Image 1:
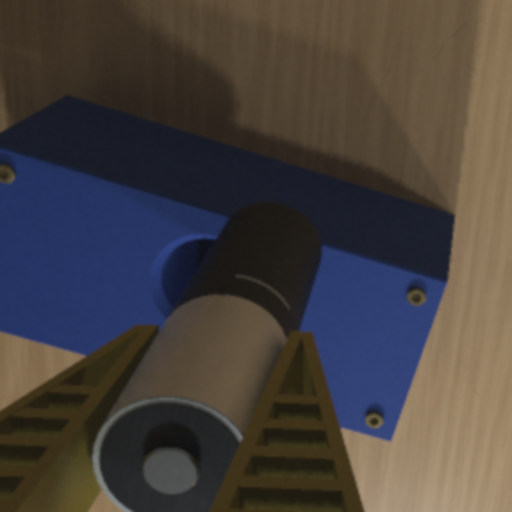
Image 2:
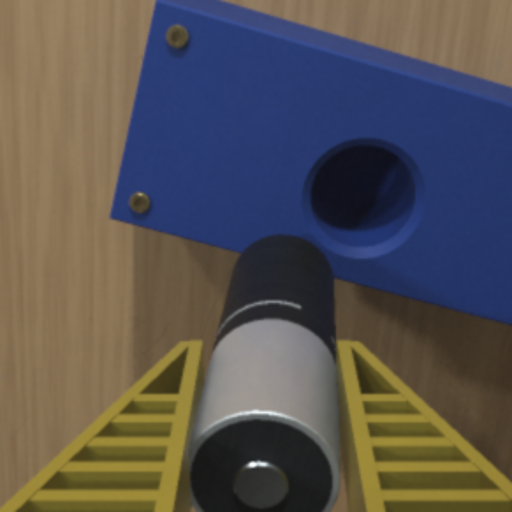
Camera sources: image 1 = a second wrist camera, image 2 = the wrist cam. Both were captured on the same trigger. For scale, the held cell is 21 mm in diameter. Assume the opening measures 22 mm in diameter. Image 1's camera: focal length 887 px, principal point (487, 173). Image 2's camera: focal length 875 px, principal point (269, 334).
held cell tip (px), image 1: (271, 248)
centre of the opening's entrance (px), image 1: (207, 287)
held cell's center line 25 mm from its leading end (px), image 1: (245, 305)
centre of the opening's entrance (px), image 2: (363, 199)
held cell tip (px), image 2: (282, 282)
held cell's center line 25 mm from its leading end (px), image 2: (276, 335)
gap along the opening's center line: 9.5 mm
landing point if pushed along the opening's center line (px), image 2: (282, 266)
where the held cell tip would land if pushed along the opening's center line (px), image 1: (281, 230)

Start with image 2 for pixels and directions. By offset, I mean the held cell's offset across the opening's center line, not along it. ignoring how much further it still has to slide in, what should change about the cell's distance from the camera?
make it closer

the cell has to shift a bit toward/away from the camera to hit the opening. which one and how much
toward, 11.2 mm

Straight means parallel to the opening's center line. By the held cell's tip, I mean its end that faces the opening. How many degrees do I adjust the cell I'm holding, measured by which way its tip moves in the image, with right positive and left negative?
-3°

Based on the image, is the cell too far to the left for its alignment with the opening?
Yes

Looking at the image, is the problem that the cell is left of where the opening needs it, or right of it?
It's left of it.

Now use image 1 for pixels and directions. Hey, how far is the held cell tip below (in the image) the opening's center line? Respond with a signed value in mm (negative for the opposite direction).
-13.8
